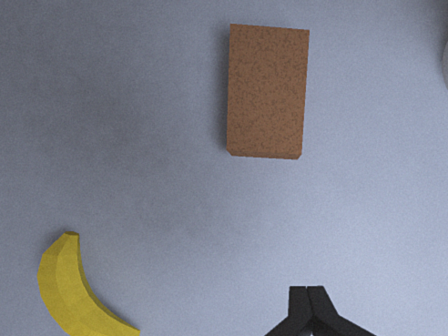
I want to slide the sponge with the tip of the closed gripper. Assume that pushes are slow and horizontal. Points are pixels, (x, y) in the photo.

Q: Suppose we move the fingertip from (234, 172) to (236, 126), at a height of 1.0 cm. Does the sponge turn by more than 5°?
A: Yes.
